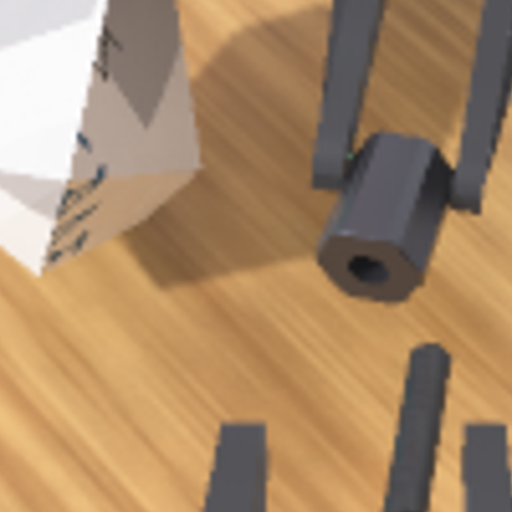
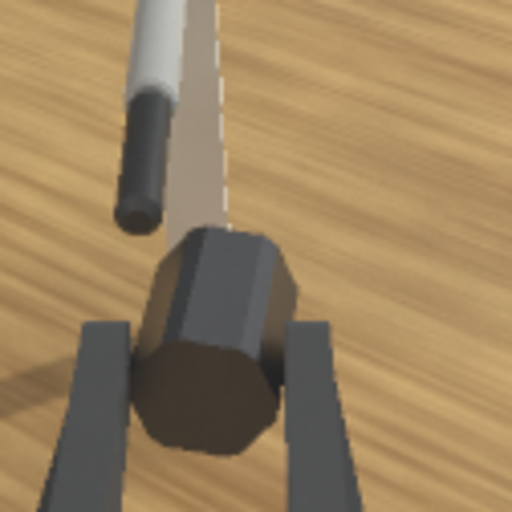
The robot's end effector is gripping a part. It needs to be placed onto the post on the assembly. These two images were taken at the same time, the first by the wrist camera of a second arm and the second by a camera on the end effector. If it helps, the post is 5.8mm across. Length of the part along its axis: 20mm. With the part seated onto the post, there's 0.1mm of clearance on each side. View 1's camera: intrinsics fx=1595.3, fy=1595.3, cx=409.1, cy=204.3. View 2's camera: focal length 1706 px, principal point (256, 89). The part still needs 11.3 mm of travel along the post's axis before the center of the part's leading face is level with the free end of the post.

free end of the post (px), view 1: (432, 348)
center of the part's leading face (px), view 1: (368, 270)
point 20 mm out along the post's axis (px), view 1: (451, 232)
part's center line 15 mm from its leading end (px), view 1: (396, 191)
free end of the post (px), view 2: (137, 222)
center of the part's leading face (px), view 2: (227, 281)
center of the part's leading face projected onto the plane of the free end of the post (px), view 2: (229, 223)
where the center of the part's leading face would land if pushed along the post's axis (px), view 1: (354, 336)
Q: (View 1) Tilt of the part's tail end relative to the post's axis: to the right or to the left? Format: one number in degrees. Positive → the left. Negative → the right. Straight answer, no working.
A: -7
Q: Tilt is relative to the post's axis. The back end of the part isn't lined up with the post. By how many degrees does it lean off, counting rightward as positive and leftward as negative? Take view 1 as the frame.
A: +7°
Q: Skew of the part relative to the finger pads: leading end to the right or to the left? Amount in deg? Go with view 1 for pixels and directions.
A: left, 7 deg
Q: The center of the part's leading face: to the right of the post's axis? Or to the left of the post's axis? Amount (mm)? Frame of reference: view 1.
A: left, 11 mm
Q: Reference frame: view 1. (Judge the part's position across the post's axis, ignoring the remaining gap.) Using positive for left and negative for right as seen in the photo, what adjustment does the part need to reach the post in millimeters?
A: -11 mm
